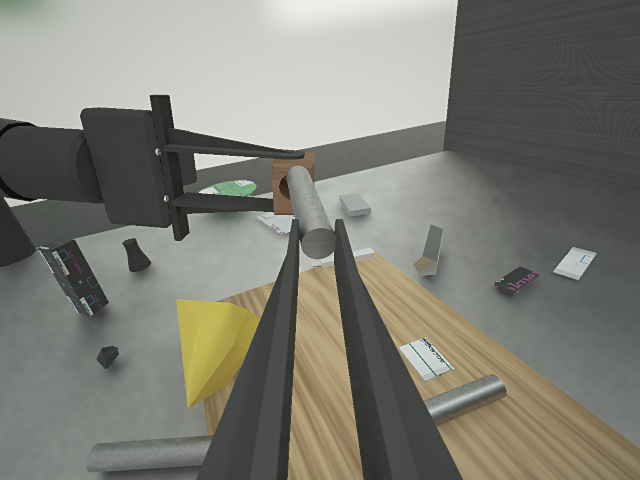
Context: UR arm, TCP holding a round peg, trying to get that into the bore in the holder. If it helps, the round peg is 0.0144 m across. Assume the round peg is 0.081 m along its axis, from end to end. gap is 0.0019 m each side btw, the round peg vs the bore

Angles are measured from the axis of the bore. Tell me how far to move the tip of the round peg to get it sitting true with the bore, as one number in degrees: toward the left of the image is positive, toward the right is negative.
-8°

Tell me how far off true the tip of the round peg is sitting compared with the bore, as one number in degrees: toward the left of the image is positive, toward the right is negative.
8°

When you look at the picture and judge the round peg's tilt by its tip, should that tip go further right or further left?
The tip should go further right.

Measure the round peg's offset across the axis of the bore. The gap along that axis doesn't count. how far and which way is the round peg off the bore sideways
2.3 mm right

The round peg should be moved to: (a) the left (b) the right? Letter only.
a

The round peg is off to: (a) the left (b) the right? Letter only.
b

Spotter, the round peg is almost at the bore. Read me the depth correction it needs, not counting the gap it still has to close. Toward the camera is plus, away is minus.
-9.7 mm

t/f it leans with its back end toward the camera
false
